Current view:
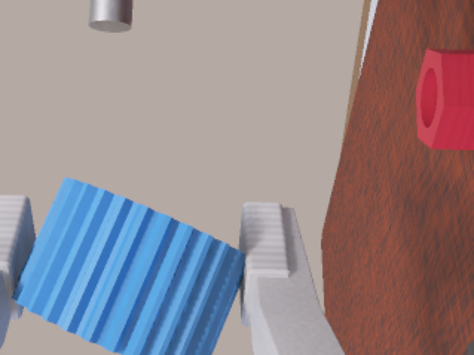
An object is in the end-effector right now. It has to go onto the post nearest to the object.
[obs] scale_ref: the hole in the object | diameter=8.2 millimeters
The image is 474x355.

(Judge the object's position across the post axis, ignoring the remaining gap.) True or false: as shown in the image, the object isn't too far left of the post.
True

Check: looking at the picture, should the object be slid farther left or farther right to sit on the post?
Farther left

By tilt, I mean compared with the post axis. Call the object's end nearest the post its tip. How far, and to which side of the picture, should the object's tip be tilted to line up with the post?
21° to the left

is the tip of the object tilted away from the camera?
yes

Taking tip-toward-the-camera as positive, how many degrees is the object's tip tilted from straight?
-2 degrees

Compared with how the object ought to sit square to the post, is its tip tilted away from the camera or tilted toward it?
Away from the camera
